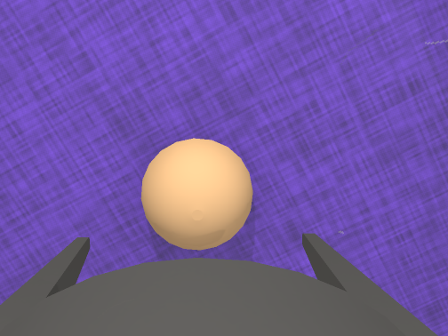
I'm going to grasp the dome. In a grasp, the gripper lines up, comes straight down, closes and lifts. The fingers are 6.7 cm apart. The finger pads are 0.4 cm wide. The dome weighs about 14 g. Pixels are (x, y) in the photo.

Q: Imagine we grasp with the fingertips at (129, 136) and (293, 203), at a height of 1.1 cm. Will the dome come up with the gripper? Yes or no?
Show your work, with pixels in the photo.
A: Way in: clear.
The fingers overlap it by 0.8 cm from their tips.
They meet a corner or a slope.
That's too steep for friction to hold.
Answer: No
